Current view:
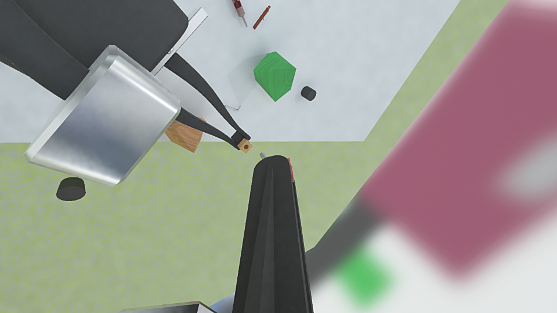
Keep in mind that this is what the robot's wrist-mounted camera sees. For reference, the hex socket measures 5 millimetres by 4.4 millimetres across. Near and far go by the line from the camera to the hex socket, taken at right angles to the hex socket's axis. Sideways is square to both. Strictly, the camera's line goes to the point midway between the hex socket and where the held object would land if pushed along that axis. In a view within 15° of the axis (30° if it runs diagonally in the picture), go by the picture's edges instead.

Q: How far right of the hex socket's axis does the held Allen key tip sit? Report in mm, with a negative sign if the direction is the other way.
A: 5.6

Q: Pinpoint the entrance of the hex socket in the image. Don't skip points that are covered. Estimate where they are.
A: (246, 147)

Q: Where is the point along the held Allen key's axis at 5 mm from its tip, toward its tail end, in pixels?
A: (264, 157)

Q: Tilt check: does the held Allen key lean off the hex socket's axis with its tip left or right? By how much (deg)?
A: Unclear from this view: somewhere between 17 deg left and 18 deg right. A closer look or another angle would help.

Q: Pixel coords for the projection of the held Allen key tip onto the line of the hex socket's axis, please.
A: (259, 161)

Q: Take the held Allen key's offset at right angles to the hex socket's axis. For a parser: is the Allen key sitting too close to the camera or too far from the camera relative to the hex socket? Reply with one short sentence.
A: It is too close to the camera.

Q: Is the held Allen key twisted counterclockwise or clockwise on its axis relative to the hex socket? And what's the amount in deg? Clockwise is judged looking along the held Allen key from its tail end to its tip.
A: Unclear from this view: somewhere between 48 deg clockwise and 7 deg counterclockwise. I'd look again from closer, or from another side.

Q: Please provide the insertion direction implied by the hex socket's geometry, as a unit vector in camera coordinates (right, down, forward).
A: [-0.45, -0.42, 0.78]

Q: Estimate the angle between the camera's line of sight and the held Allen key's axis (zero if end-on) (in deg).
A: 35 deg

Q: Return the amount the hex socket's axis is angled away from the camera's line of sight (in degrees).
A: 31 deg

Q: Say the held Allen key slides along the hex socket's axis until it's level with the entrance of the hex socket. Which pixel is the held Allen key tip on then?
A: (248, 140)

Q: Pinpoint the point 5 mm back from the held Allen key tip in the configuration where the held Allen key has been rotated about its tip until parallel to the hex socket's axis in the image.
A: (264, 157)
